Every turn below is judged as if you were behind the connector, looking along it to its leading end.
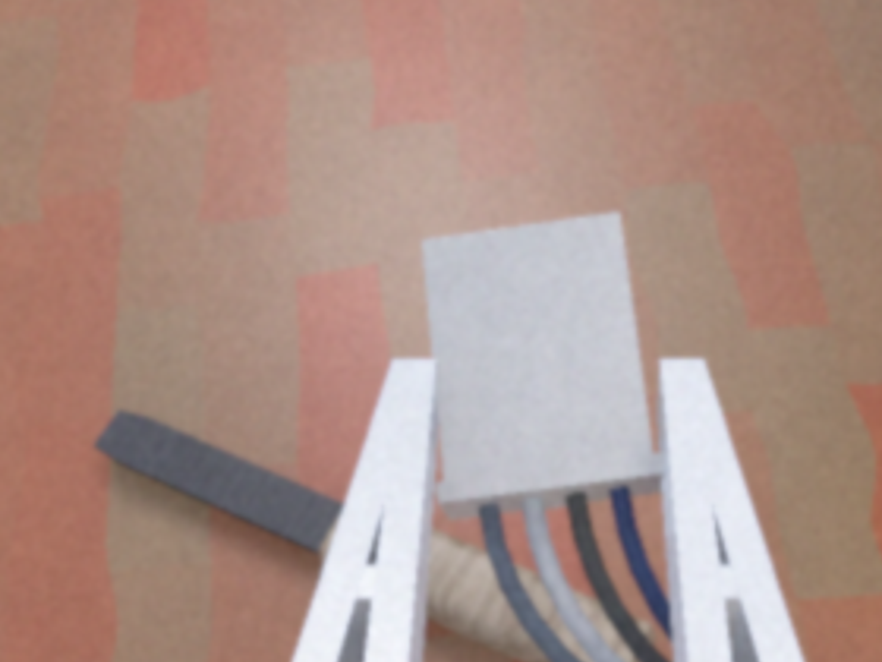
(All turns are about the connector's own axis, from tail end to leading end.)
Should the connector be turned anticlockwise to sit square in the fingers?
no
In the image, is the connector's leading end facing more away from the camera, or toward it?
away
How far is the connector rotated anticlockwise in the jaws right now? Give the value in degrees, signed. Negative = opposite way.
5
